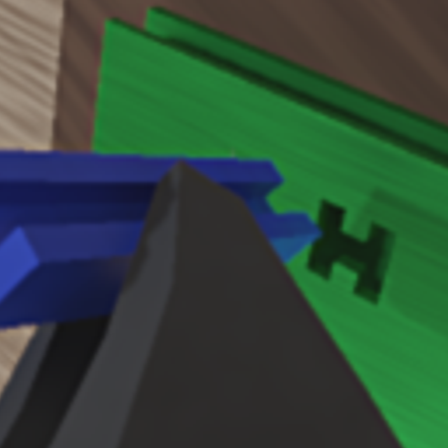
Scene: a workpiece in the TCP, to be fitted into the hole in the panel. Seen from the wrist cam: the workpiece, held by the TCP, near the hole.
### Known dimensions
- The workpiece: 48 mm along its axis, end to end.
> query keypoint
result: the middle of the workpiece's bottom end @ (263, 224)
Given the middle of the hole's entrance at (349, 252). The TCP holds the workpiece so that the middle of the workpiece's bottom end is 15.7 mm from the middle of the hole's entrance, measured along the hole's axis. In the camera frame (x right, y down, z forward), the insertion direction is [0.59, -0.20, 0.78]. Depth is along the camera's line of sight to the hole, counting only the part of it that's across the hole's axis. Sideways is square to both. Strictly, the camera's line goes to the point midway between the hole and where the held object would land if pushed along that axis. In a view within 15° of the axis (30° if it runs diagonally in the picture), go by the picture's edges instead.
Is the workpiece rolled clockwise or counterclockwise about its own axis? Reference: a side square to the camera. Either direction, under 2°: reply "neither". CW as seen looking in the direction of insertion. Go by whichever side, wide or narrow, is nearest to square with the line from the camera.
counterclockwise
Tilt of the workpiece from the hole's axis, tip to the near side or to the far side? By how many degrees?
15.4° to the far side
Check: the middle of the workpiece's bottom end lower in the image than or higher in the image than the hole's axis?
higher
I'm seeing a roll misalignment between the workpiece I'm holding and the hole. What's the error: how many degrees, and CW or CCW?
28.8° CW
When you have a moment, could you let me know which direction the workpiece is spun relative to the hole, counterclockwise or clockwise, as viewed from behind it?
Clockwise
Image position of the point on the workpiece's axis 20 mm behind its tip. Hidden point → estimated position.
(168, 231)
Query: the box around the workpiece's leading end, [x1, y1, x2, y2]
[210, 165, 319, 282]
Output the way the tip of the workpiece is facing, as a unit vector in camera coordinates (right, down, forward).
[0.52, 0.12, 0.85]
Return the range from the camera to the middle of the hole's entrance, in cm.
13.5 cm
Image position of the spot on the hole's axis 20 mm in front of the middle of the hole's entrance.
(266, 313)
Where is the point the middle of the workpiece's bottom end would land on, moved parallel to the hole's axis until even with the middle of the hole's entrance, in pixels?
(330, 183)
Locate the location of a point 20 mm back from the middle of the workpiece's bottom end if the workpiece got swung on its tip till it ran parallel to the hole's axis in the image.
(156, 287)
